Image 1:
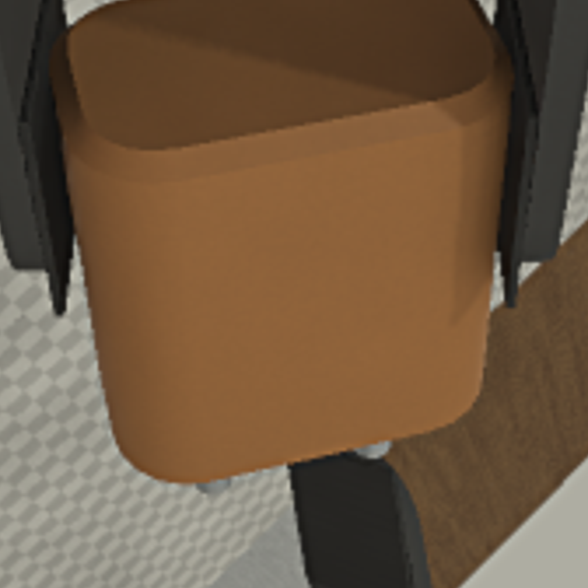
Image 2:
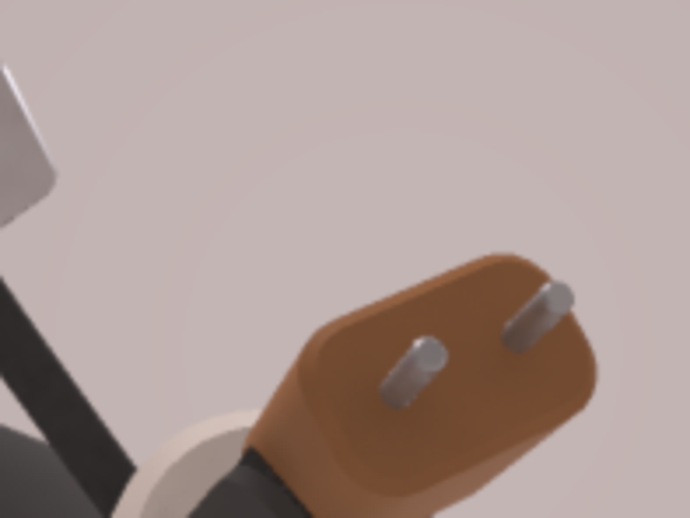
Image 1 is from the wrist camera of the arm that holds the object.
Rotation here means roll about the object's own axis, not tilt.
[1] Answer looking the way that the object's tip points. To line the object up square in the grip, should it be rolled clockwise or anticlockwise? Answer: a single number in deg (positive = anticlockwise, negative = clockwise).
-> -14.1

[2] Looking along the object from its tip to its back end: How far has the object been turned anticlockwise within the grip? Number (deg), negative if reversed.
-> -14.1

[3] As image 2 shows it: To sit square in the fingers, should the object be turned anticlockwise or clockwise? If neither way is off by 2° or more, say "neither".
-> Anticlockwise

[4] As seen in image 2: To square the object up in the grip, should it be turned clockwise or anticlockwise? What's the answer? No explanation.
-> Anticlockwise
